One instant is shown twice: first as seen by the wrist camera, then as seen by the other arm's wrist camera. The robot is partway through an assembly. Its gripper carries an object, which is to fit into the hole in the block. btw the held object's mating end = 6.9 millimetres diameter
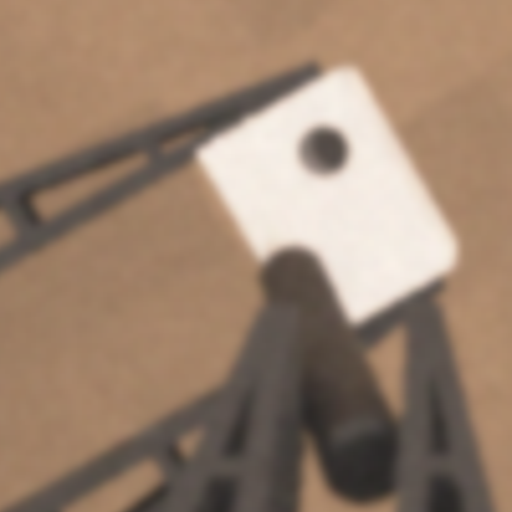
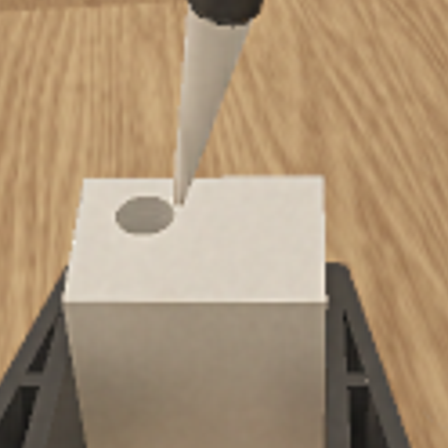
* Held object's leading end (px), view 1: (273, 226)
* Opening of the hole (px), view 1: (323, 151)
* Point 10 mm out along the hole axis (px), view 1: (317, 154)
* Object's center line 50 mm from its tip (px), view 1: (315, 334)
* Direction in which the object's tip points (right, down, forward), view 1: [-0.18, -0.27, 0.94]
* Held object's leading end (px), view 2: (178, 202)
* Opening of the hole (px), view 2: (145, 215)
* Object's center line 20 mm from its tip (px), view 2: (211, 52)
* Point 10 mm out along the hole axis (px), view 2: (138, 152)
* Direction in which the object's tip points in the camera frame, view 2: [-0.22, 0.76, 0.61]
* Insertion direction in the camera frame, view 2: [0.01, 0.73, 0.69]
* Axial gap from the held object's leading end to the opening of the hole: 1.06 cm
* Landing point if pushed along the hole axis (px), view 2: (183, 269)
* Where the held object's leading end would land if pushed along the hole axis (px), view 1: (281, 220)
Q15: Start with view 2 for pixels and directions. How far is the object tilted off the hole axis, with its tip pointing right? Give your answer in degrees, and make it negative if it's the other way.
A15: -14
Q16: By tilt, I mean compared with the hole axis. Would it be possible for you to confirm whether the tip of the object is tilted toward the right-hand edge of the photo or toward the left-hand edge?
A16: It is tilted toward the left-hand edge.
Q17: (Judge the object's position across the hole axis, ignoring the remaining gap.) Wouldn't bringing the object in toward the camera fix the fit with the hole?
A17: No
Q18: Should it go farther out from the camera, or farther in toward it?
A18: Farther out from the camera, 10.3 mm.
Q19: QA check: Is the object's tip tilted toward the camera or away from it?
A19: The tip is tilted 3° toward the camera.
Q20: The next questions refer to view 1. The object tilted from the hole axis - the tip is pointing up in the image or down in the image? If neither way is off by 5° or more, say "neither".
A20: Up
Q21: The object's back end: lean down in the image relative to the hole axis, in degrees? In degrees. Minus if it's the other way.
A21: 9
